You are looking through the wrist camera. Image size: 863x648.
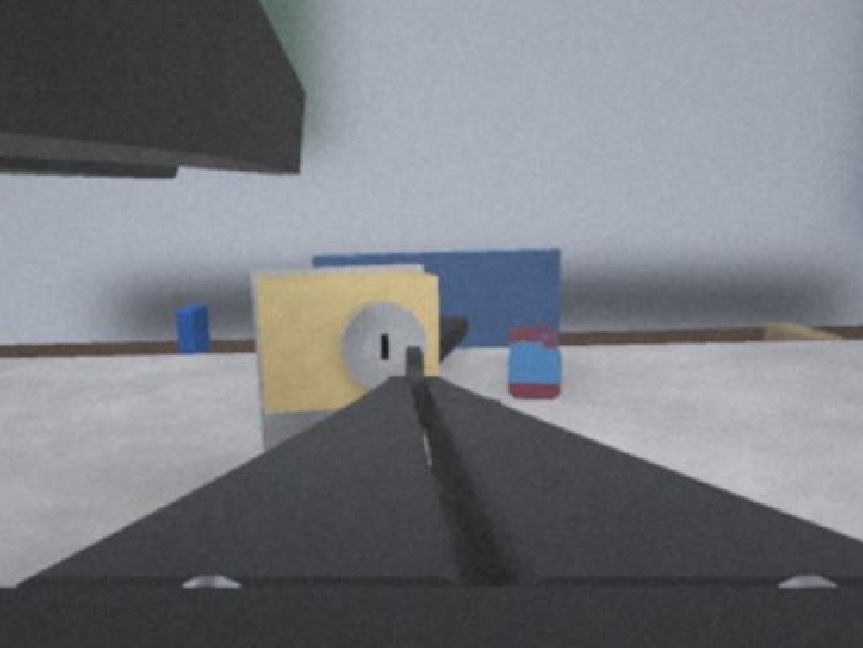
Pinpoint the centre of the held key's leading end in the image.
[407, 369]

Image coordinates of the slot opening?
[384, 347]

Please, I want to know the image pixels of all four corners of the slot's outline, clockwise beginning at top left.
[380, 334], [388, 333], [389, 359], [381, 360]

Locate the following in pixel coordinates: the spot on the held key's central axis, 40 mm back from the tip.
[413, 399]

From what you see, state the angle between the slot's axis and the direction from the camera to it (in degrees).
14°

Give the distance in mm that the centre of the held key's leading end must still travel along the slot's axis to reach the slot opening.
Unclear from nearly end-on: about 27 to 53 mm. A side view would settle it.

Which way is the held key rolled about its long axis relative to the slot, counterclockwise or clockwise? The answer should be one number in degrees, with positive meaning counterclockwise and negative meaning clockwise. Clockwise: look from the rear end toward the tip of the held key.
-2

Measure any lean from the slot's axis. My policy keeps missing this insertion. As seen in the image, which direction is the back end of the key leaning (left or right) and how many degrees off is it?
Left, 10 degrees

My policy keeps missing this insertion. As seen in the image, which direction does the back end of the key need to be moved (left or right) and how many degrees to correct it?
Right, 10 degrees

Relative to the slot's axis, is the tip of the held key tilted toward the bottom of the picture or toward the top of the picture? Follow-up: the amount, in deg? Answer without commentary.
Down, 1°
